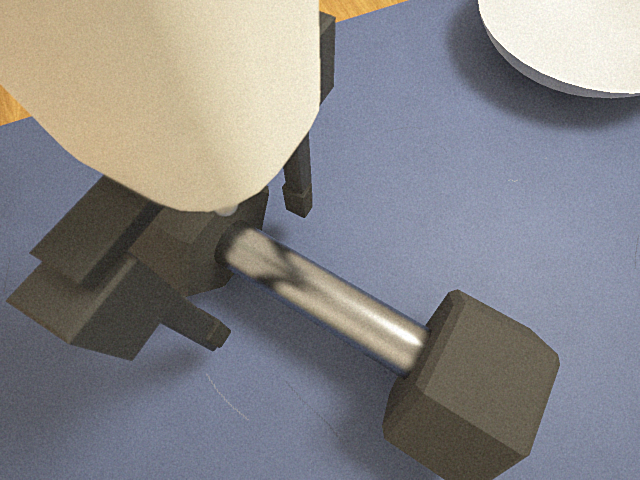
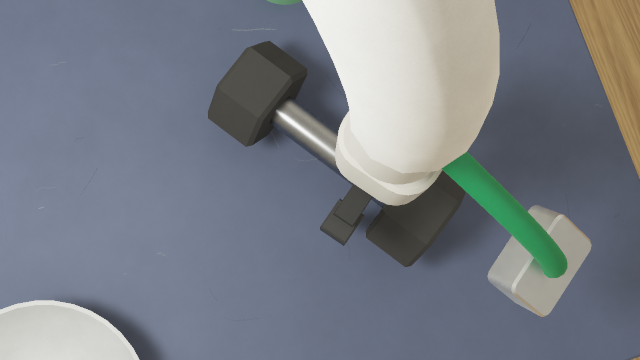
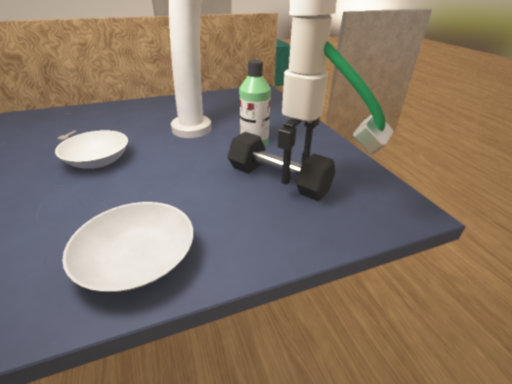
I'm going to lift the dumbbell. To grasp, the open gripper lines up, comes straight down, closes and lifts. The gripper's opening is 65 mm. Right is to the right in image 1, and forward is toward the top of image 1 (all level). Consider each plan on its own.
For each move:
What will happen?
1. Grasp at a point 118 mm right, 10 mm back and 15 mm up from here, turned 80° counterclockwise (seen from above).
The fingers miss it, and close on air.
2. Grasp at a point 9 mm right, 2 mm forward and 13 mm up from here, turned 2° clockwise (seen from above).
It slips out of the fingers as they lift.
